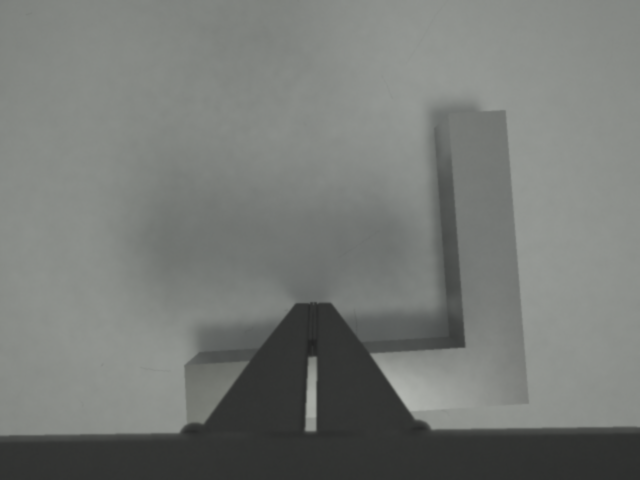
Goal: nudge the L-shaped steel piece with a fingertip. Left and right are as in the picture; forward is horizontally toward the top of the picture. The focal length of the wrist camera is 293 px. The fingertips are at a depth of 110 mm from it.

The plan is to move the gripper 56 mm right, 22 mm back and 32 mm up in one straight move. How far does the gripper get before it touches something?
All the way
